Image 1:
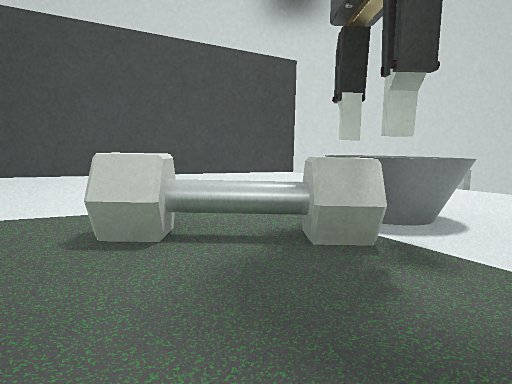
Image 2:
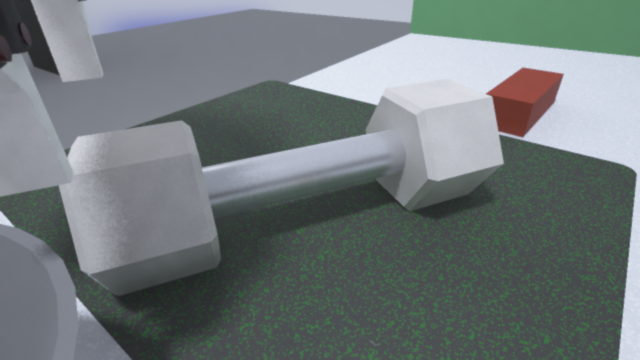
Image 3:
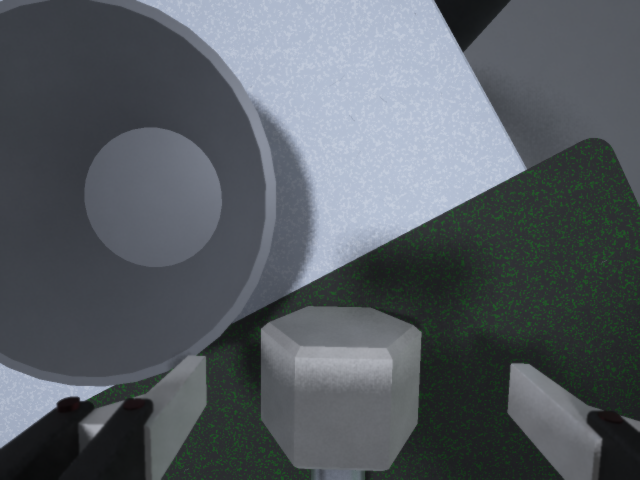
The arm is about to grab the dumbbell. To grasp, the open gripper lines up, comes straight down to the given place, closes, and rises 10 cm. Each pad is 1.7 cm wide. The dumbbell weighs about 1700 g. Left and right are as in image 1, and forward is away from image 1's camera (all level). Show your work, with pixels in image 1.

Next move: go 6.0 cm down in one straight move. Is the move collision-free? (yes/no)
Path of the gripper's tip: (368, 138) to (363, 221)
Height above the table: 7.4 cm to 1.4 cm
After 1.5 cm, a finger hits the bowl at (357, 157).
Answer: no
